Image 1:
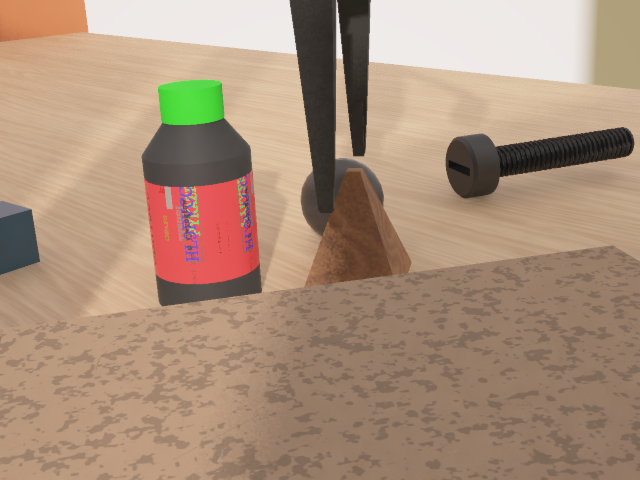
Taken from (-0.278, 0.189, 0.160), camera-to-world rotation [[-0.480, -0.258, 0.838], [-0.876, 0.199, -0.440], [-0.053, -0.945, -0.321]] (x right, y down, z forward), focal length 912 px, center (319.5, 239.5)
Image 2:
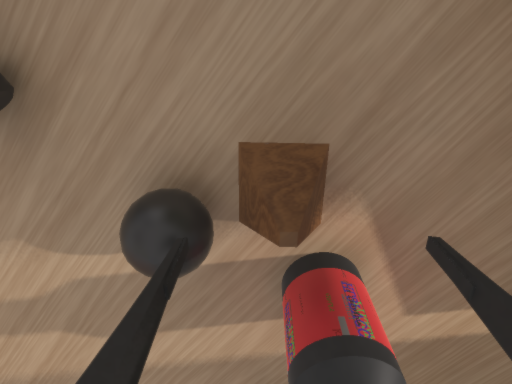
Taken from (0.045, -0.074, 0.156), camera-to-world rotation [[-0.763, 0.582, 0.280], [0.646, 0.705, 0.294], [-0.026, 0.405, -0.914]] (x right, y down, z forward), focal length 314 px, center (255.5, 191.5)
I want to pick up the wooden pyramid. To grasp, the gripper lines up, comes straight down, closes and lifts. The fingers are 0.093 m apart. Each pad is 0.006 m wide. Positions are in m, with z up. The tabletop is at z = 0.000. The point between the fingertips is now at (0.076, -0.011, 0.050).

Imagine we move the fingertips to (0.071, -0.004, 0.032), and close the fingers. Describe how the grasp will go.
It's held firmly, and lifts cleanly.

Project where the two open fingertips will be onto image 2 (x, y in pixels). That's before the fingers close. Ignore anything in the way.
(215, 225) and (423, 224)

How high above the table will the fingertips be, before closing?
0.032 m

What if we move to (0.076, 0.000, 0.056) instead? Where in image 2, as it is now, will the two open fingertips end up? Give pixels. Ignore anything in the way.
(205, 270) and (448, 270)

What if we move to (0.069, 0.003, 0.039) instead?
(227, 240) and (443, 239)

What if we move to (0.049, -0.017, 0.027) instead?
(233, 171) and (451, 169)

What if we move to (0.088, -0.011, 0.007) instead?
(190, 210) and (366, 208)
